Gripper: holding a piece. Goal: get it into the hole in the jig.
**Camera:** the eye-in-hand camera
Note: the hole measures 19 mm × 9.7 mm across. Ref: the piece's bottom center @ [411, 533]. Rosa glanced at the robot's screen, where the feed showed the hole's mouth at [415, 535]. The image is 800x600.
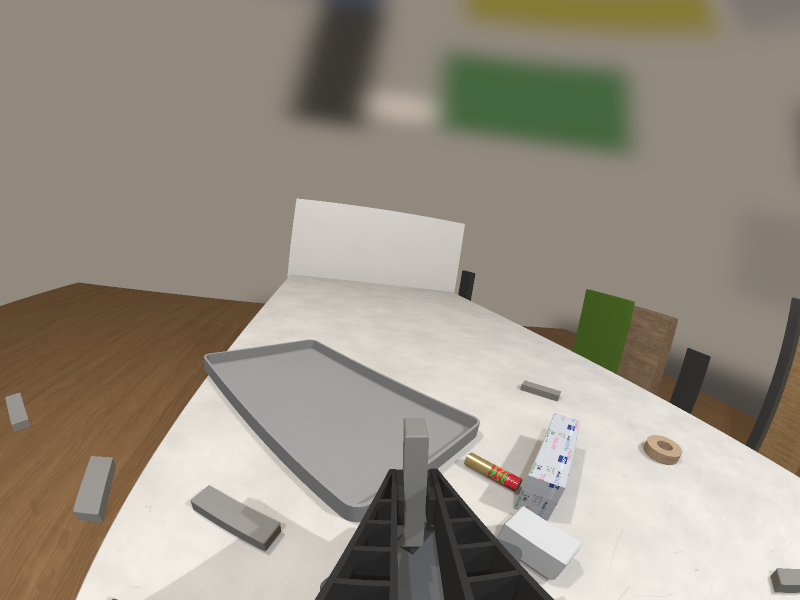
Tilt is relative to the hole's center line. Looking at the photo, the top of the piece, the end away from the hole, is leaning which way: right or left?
left

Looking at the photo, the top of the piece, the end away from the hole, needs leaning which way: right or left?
right

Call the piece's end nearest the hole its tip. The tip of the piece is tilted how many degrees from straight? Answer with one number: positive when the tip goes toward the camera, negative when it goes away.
+8°

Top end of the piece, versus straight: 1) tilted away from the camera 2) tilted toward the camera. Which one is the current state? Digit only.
1

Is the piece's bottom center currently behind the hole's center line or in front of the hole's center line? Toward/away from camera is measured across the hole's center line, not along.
In front

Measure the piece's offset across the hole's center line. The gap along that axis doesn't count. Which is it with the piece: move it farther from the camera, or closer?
Move it farther from the camera, 4 mm.

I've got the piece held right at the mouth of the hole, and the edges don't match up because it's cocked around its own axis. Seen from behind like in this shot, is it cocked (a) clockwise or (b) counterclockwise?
b

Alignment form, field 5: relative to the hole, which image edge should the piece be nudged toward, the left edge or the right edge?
Right edge

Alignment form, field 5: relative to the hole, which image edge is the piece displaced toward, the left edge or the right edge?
Left edge
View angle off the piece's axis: 48°
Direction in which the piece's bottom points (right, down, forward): [-0.01, 1.00, 0.00]
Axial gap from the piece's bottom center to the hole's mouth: 6 mm
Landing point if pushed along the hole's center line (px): [409, 541]
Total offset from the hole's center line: 5 mm
